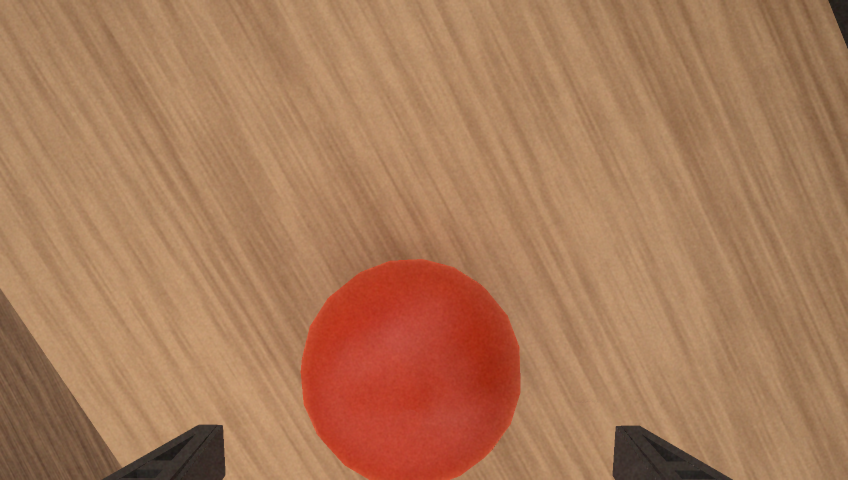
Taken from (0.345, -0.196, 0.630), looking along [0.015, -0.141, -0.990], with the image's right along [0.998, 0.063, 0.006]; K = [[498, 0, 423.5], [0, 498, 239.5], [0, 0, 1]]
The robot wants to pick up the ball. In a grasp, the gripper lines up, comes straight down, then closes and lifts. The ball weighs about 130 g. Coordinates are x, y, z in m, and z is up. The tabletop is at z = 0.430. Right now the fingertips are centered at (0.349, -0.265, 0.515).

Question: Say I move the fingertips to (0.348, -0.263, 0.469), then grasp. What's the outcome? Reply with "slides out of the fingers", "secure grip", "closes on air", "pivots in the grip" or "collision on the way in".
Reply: secure grip

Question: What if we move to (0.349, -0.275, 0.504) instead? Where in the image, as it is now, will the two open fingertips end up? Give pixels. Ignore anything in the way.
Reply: (240, 460) and (593, 460)

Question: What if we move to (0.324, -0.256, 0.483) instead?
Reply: (183, 360) and (497, 361)
